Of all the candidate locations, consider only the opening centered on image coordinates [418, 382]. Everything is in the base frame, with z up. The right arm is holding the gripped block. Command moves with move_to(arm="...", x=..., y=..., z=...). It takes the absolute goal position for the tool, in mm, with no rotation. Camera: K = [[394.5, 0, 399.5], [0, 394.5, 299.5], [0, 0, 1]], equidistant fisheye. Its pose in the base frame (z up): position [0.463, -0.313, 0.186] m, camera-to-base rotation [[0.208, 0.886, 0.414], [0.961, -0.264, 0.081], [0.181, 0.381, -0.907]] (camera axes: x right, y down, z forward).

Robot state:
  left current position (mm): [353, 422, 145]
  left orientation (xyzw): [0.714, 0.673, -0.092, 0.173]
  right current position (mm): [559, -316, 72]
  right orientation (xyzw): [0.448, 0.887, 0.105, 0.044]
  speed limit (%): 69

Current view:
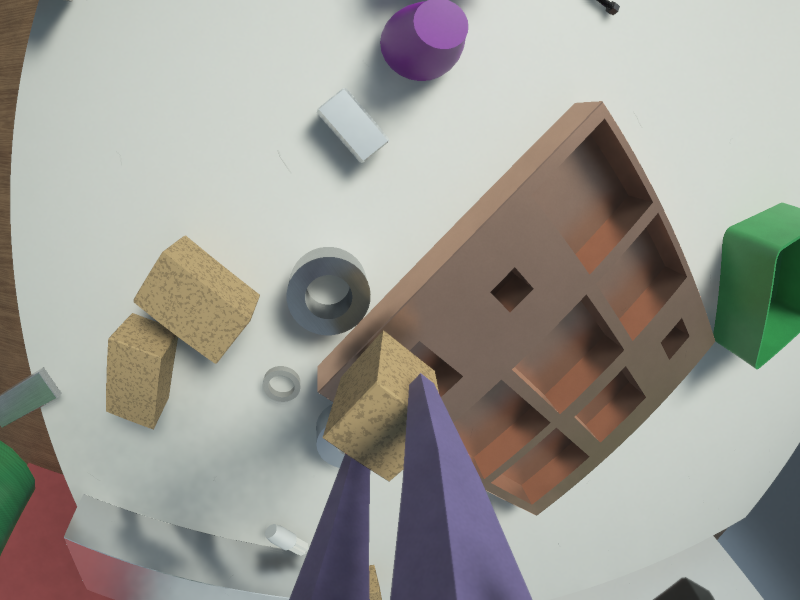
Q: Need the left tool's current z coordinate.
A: 145

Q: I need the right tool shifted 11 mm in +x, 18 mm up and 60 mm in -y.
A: move_to(arm="right", x=570, y=-376, z=90)
